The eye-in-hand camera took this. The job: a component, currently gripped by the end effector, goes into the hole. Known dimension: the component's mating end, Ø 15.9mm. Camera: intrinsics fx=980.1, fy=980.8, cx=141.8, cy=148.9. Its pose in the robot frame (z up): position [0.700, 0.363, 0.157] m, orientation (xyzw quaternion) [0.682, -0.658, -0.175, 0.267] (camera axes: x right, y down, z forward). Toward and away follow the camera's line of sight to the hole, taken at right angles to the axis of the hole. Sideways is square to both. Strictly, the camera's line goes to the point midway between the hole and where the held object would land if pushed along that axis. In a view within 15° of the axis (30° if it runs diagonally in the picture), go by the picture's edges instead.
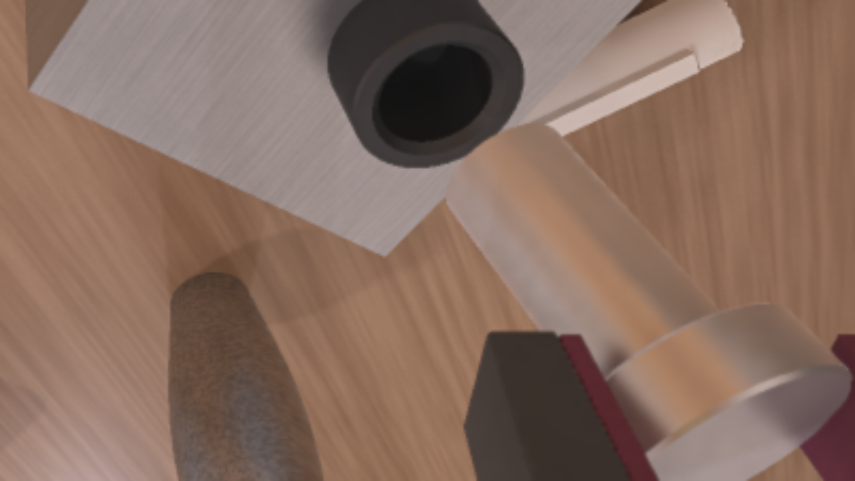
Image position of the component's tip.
(503, 171)
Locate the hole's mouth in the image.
(439, 100)
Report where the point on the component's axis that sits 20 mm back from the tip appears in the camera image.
(604, 294)
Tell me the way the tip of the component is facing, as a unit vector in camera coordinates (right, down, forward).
[-0.30, -0.66, 0.68]
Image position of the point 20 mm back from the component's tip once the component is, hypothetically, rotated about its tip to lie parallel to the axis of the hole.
(578, 284)
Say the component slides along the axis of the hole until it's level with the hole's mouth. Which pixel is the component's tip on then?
(453, 95)
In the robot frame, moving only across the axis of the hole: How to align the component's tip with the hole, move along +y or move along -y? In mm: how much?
1.8 mm +y
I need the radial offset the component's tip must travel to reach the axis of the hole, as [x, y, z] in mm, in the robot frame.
[-0.8, 1.8, 0.0]
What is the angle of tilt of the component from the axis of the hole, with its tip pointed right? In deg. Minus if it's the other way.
-5
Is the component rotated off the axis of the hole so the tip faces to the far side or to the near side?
Near side
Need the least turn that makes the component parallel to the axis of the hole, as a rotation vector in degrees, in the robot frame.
[-12, 6, 0]
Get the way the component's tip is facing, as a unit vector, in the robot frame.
[0.11, 0.20, -0.97]
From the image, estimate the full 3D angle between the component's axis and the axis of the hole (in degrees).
13
